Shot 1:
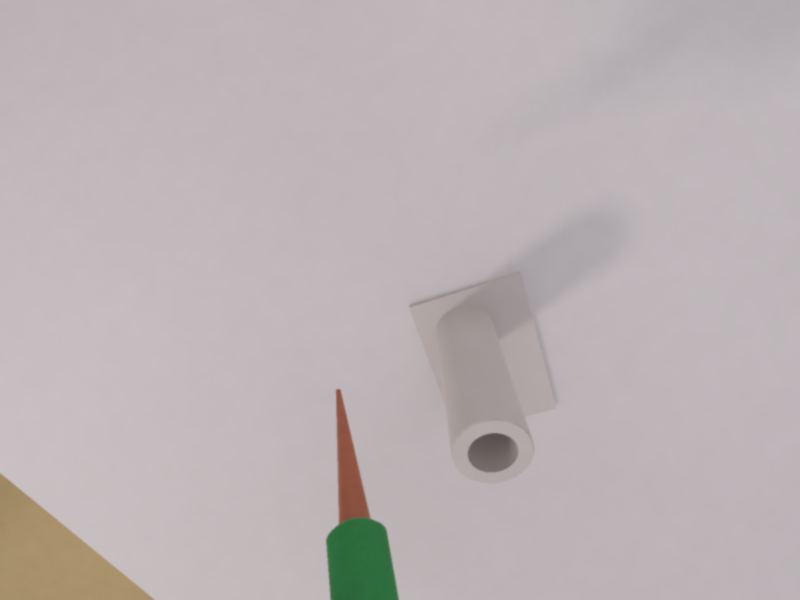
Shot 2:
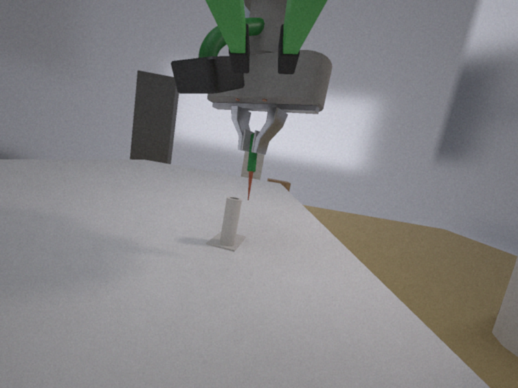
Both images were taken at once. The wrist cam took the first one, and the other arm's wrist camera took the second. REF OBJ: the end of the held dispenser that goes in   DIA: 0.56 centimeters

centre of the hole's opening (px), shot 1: [492, 453]
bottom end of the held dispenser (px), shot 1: [338, 390]
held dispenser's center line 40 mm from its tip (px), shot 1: [361, 576]
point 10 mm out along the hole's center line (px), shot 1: [500, 483]
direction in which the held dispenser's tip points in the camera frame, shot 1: [-0.17, -0.57, 0.80]
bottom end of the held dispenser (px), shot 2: [248, 200]
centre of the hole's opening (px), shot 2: [234, 198]
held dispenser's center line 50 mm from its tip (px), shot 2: [252, 156]
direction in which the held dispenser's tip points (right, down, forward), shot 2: [-0.10, 0.99, -0.09]
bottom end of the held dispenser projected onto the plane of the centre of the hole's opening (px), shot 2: [247, 206]
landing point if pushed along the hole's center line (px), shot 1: [341, 371]
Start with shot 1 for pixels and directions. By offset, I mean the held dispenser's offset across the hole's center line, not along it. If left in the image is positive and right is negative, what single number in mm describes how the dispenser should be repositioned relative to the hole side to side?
-33.9 mm
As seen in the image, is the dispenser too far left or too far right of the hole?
Too far left
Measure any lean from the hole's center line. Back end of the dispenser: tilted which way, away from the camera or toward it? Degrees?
Away from the camera, 10°
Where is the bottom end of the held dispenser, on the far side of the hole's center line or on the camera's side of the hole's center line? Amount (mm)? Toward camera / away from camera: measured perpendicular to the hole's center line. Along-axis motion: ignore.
camera's side, 25.6 mm
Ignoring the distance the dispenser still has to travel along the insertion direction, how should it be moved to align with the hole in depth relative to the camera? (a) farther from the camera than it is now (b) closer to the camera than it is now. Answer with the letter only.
a
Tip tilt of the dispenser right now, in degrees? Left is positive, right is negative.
+10°
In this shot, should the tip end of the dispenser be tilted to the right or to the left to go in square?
It should be tilted to the right.
